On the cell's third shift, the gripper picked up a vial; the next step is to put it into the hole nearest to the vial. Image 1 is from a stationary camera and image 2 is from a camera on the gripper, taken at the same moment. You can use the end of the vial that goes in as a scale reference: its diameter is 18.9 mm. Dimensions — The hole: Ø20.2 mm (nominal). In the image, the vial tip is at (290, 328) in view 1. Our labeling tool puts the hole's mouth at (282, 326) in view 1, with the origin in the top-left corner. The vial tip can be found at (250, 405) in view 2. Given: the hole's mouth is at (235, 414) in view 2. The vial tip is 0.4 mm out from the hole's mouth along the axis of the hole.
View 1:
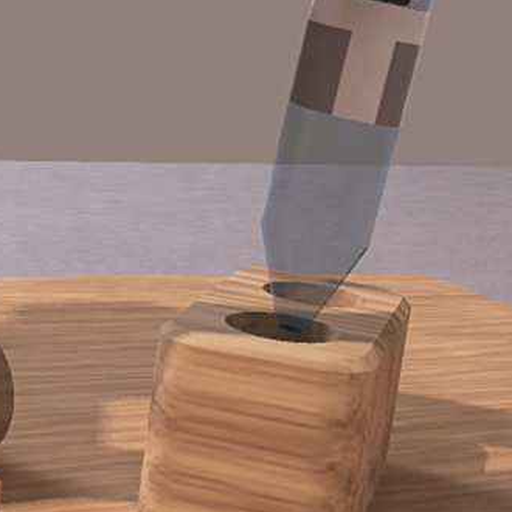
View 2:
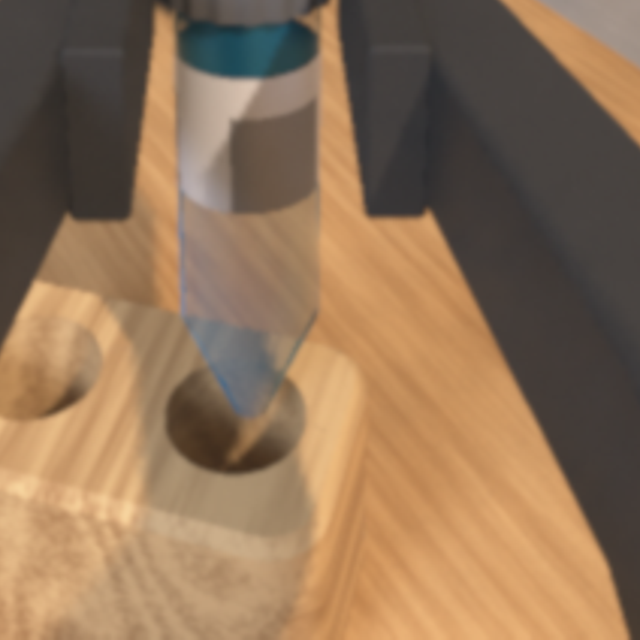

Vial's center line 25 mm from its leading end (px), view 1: (325, 188)
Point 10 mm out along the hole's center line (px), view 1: (290, 270)
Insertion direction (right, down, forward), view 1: [-0.11, 0.97, 0.21]
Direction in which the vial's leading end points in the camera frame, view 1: [-0.21, 0.95, 0.22]
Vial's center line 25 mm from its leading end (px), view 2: (249, 255)
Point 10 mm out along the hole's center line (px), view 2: (233, 361)
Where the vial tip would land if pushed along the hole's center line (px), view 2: (250, 407)
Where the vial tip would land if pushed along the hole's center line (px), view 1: (290, 330)
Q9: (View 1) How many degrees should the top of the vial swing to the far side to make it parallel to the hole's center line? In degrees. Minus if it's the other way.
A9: 0.0
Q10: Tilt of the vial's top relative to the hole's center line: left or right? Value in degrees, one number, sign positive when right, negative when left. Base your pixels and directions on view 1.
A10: 5.7
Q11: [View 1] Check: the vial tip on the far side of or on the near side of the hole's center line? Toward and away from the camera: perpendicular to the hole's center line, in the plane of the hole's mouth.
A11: Near side
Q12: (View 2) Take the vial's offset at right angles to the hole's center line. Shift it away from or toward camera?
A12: Toward
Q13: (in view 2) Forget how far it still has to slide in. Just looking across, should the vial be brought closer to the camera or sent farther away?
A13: closer
